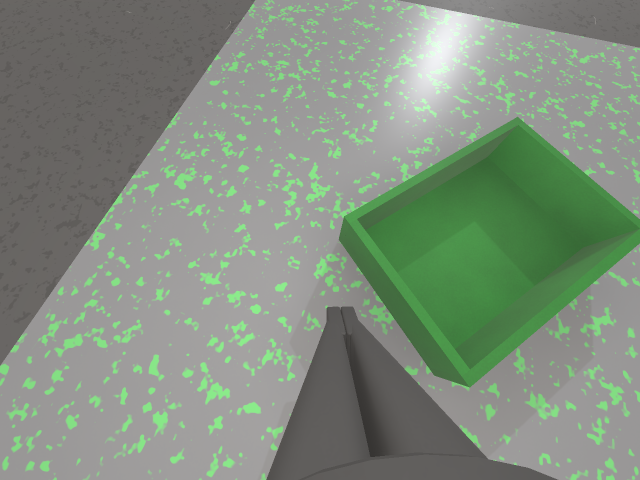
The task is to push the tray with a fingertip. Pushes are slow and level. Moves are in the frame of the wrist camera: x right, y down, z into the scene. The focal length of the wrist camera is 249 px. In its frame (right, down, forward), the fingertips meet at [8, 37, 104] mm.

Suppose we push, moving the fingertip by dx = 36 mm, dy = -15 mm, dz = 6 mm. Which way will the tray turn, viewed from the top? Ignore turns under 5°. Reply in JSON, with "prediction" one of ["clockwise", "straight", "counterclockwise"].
{"prediction": "straight"}

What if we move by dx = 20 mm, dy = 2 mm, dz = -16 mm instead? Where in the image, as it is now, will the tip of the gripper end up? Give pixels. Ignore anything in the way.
[399, 352]

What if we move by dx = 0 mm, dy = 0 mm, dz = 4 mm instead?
[339, 326]
